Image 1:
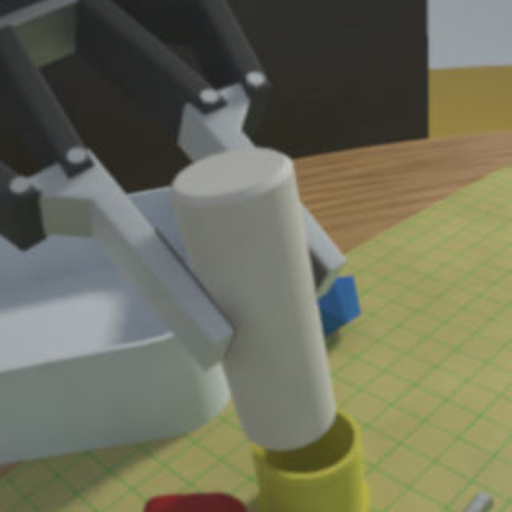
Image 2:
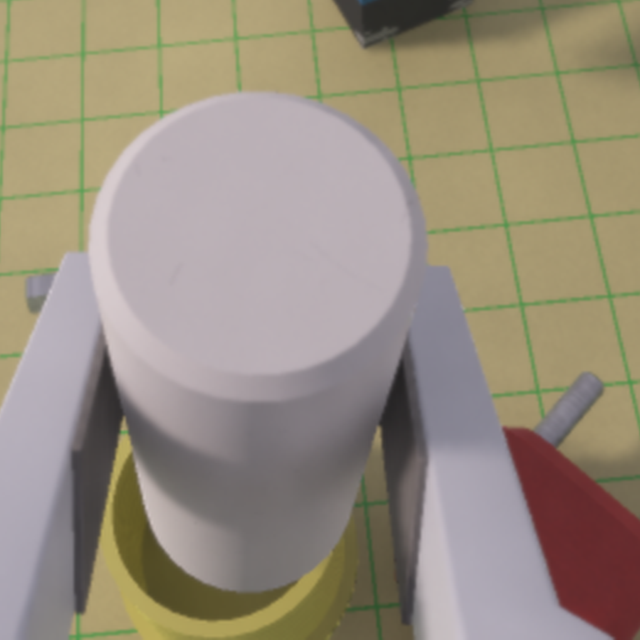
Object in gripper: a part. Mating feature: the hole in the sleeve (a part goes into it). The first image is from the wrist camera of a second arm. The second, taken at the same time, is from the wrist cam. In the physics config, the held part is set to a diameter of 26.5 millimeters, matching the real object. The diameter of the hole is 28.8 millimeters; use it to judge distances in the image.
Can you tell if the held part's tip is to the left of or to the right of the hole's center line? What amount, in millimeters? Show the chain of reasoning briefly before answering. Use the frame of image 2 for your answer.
Tip at [249, 482], hole at [218, 505]
Gap along the axis ≈ 11.2 mm
Pushed straight in, it lands at [256, 504]
Its miss has a component of 37.1 px right
Scale that way ≈ 7.45 px/mm
Offset = 37.1 / 7.45 = 5.0 mm
=> 5.0 mm right
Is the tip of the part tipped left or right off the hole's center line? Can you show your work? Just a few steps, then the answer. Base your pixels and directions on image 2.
Tip at [249, 482]
50 mm back along its center line: [255, 339]
If it were straight, that would be at [205, 341]
The difference has a component of 49.2 px right
At about 10.68 px/mm, that's 49.2 / 10.68 = 4.6 mm
Its top leans asin(4.6 / 50) = 5° that way, so its tip points left
=> Left
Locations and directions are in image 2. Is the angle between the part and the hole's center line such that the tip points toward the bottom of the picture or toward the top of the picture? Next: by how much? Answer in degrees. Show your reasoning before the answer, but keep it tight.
Tip at [249, 482]
50 mm back along its center line: [255, 339]
If it were straight, that would be at [205, 341]
The difference has a component of 1.5 px toward the top of the picture
At about 10.29 px/mm, that's 1.5 / 10.29 = 0.1 mm
Its top leans asin(0.1 / 50) = 0° that way
=> 0°
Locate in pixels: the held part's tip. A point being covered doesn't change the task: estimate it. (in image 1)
[288, 417]
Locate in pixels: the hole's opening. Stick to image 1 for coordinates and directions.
[305, 437]
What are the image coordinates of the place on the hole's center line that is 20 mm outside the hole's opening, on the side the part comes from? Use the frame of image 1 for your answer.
[299, 384]
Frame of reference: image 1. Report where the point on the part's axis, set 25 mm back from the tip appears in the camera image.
[271, 348]
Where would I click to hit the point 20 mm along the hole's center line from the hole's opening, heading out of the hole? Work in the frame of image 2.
[202, 463]
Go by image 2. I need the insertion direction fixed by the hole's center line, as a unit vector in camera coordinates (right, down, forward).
[0.05, 0.54, 0.84]
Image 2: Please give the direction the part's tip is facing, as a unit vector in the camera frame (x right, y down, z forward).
[-0.04, 0.55, 0.84]
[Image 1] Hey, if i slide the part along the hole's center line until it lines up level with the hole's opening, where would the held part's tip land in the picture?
[292, 446]
